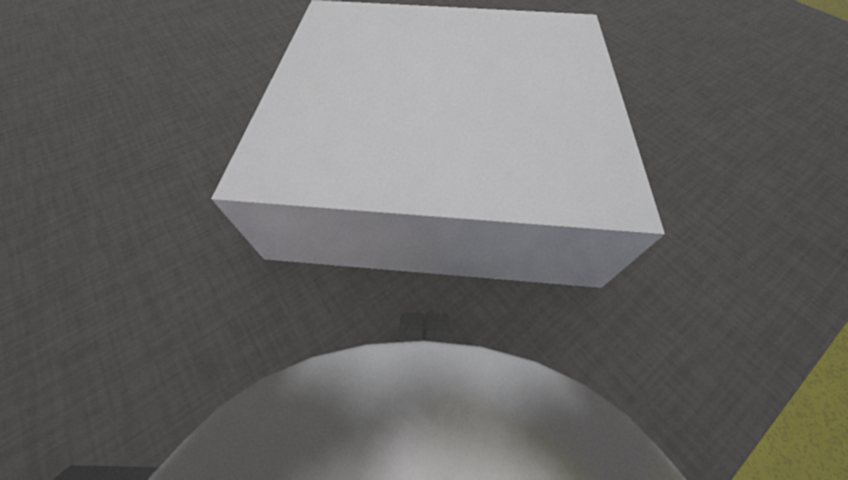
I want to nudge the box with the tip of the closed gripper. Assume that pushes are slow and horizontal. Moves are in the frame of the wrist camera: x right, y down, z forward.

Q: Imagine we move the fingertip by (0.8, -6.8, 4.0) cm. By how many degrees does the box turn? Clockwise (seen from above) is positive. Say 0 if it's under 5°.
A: 0

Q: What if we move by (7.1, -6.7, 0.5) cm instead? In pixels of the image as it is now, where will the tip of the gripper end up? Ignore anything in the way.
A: (597, 157)
